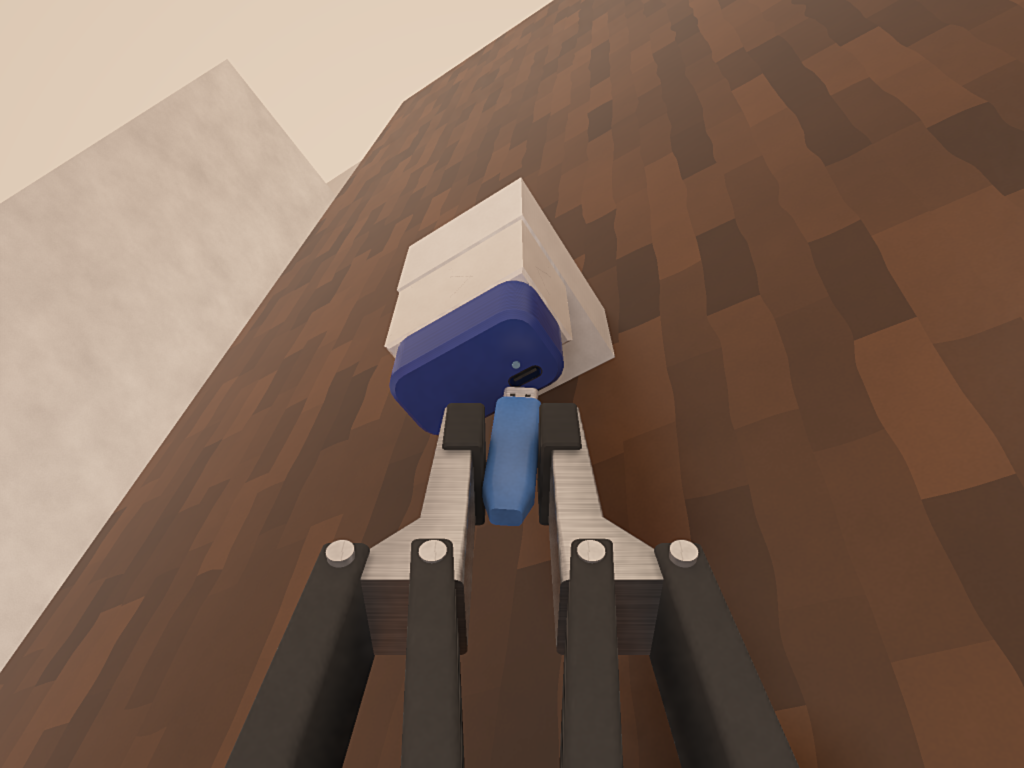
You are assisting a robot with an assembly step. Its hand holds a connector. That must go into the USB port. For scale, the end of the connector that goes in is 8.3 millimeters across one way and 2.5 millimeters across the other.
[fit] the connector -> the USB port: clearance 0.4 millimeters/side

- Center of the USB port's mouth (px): [525, 376]
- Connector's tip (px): [521, 391]
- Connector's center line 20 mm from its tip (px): [514, 445]
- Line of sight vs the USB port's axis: 34°
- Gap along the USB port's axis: 9.4 mm
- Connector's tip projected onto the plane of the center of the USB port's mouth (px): [520, 369]
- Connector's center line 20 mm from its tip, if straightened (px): [522, 443]
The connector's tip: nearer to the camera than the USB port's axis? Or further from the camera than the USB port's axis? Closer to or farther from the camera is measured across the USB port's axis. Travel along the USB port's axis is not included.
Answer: Nearer
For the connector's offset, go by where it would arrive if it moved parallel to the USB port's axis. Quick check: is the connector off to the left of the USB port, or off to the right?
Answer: It's off to the left.
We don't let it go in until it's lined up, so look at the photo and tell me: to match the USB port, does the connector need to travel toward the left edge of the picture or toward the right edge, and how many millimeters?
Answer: Toward the right edge, 1.0 mm
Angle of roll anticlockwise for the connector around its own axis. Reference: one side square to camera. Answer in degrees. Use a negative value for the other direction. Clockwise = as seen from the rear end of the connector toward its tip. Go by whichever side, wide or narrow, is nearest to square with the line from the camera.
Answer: 5
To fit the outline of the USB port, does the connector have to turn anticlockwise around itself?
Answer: Yes
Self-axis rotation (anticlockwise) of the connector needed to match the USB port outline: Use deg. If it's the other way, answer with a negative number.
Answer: 32
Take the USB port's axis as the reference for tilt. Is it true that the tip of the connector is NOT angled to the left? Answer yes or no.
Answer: yes
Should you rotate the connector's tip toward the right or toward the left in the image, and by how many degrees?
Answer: Toward the left, 5°
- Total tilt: 5°
